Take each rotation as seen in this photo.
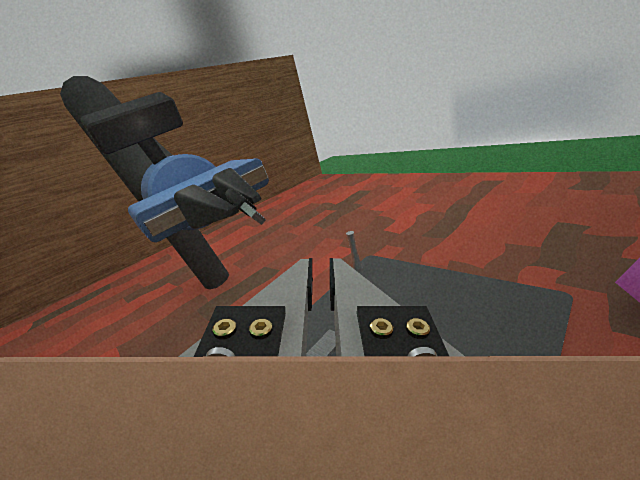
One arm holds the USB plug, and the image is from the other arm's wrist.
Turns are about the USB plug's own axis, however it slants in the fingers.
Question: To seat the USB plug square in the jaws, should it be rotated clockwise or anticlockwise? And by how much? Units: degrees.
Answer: 29 deg clockwise
